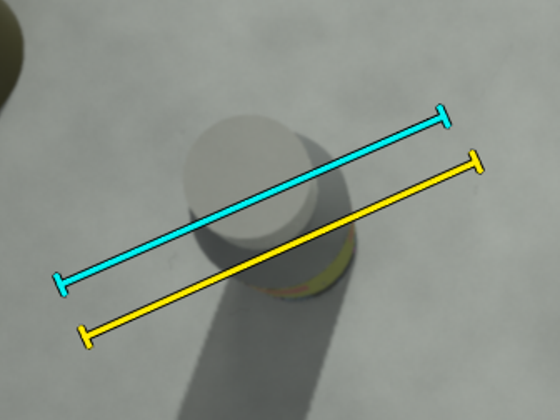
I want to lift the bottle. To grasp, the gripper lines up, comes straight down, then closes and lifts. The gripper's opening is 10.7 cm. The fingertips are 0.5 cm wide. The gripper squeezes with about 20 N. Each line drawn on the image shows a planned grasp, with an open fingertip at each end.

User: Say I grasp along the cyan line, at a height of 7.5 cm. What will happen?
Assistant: It's held firmly, and lifts cleanly.
